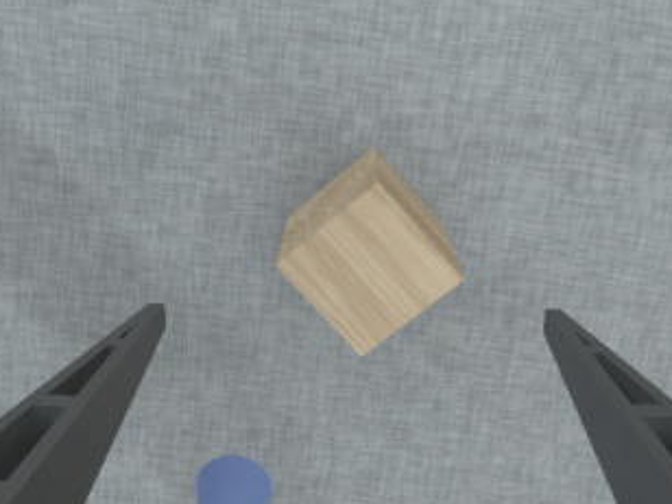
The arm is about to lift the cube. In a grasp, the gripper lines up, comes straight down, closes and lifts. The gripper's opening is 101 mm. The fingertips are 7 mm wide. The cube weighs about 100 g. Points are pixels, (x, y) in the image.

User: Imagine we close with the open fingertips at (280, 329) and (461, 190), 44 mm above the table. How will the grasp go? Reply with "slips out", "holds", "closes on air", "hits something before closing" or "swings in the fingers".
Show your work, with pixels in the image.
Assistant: Way in: clear.
The fingers overlap it by 11 mm from their tips.
Width at the pads: 54 mm
Once gripped, the pads press on it head-on.
Weight: about 100 g
Center of mass: (368, 245), 1 mm horizontally from the middle of where it's gripped
The pads can hold that.
Answer: holds
